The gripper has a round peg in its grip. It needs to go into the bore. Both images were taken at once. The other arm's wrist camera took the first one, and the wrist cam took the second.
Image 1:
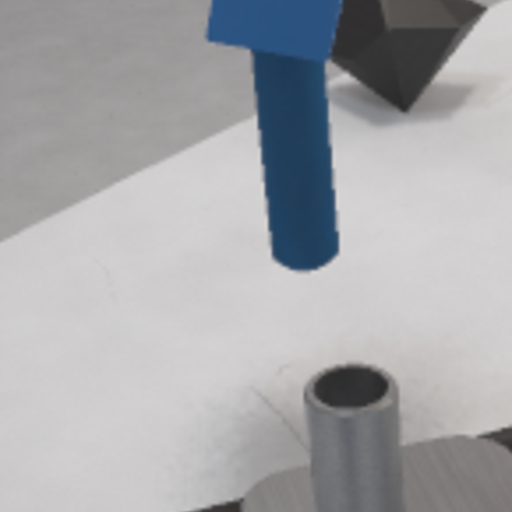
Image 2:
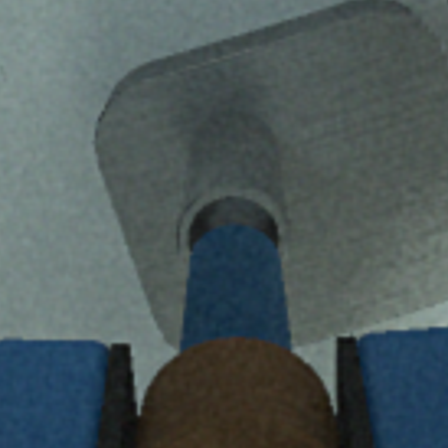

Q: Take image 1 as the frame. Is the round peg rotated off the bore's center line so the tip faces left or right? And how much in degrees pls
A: Right, 1°

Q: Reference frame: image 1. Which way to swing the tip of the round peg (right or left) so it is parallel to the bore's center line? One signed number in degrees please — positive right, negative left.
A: -1

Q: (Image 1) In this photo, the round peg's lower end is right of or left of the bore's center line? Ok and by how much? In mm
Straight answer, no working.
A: Left, 5.0 mm

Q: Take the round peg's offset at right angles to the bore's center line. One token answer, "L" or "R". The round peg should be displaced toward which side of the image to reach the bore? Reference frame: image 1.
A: R
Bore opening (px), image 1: [350, 387]
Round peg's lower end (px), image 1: [306, 259]
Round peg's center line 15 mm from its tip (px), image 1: [297, 162]
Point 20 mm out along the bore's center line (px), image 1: [342, 268]
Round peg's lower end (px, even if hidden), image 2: [234, 263]
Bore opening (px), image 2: [233, 238]
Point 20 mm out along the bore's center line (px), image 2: [233, 301]
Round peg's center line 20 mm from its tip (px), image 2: [235, 337]
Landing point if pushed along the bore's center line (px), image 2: [234, 200]
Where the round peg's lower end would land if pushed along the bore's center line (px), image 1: [316, 387]
